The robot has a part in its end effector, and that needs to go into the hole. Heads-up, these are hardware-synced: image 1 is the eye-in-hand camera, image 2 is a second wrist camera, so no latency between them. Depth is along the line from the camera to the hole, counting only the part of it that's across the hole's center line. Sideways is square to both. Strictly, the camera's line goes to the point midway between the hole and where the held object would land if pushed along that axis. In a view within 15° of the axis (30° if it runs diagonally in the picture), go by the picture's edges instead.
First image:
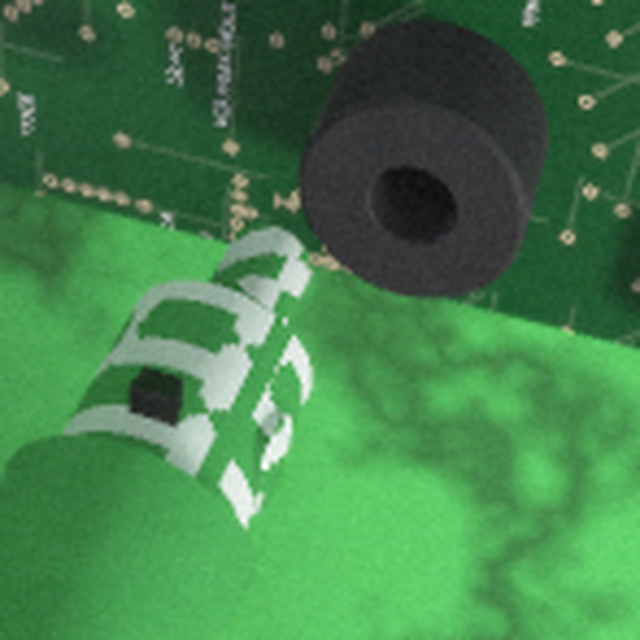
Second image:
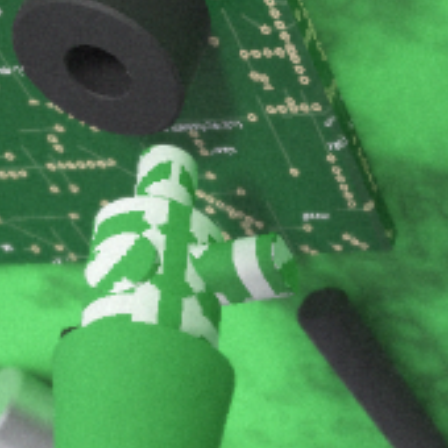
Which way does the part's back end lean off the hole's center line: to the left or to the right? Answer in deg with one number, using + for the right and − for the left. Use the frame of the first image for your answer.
-4

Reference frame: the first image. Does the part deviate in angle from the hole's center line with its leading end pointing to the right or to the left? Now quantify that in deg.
right, 4°

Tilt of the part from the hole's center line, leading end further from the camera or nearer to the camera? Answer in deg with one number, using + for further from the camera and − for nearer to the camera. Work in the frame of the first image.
-10

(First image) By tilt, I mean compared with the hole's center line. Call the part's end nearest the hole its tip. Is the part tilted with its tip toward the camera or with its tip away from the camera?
It's tilted 10° with its tip toward the camera.

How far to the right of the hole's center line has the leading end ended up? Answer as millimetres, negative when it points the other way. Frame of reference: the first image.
-7

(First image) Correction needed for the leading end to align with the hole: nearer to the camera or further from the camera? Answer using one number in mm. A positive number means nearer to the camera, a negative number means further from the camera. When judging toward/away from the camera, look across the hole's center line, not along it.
5

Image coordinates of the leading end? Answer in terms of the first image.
x=273, y=254

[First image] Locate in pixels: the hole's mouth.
x=411, y=206

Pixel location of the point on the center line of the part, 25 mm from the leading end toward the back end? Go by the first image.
x=112, y=563

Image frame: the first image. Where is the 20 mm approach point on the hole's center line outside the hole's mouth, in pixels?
x=341, y=411

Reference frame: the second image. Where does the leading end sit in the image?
x=169, y=164

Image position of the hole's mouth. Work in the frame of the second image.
x=98, y=72

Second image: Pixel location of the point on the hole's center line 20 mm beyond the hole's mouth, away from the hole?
x=20, y=244

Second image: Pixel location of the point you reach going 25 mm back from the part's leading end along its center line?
x=143, y=399

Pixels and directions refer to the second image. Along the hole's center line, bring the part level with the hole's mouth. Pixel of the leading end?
x=178, y=139

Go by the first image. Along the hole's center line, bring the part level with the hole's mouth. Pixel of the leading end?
x=285, y=225

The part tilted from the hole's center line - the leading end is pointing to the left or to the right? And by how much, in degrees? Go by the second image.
left, 10°

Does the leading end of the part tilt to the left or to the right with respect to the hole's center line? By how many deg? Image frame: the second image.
left, 10°
